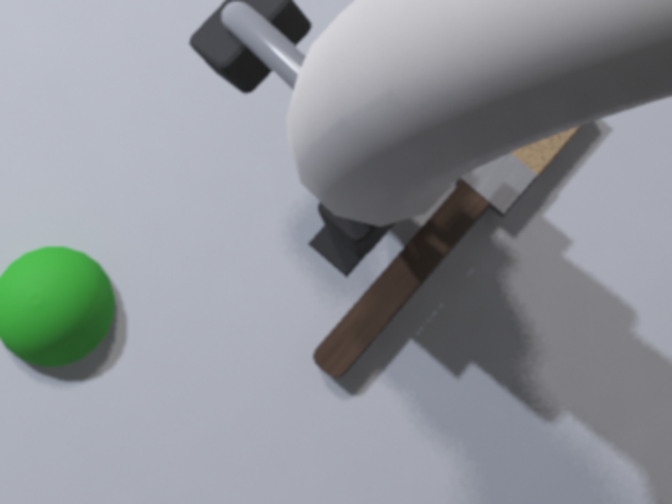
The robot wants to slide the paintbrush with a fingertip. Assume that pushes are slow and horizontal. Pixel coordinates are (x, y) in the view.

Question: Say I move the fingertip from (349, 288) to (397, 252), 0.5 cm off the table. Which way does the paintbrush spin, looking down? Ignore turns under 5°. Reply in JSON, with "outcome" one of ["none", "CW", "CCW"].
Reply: {"outcome": "none"}
